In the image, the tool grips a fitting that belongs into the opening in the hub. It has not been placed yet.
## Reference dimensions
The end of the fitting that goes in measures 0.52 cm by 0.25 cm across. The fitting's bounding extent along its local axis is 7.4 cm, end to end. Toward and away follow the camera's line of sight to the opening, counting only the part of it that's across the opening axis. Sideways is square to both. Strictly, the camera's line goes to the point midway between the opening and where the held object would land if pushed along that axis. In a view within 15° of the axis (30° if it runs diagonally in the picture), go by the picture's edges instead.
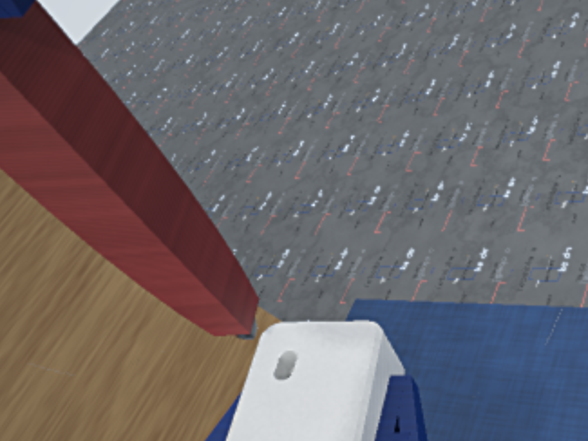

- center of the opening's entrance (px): (285, 365)
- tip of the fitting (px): (252, 333)
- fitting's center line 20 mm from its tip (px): (181, 258)
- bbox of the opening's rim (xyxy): [273, 350, 297, 380]
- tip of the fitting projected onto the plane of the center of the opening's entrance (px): (271, 353)
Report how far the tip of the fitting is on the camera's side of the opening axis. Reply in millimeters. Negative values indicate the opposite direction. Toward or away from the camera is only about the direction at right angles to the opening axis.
-4
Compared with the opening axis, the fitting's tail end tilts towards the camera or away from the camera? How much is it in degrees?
0°
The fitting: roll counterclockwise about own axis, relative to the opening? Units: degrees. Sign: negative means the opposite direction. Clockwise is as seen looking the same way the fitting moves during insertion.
4
